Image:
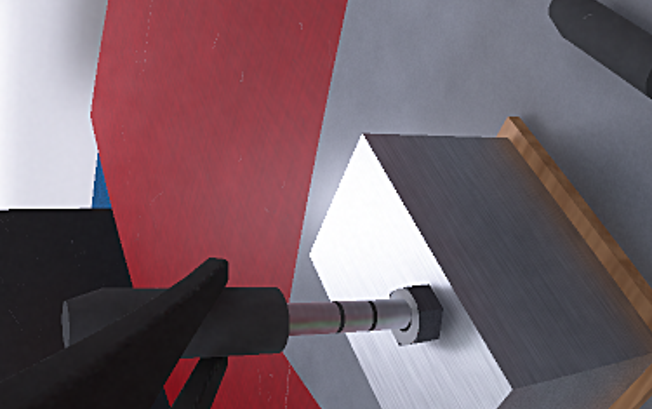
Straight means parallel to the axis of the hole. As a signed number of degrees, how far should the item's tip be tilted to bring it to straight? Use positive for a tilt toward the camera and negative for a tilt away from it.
+2°

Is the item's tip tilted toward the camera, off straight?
No.

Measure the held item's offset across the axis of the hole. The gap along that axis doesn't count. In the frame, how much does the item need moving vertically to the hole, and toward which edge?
1 mm, toward the bottom edge

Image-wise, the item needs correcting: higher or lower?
Lower

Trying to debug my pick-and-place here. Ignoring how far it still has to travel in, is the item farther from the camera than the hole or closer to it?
Closer

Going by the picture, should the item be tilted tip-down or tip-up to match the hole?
tip-up
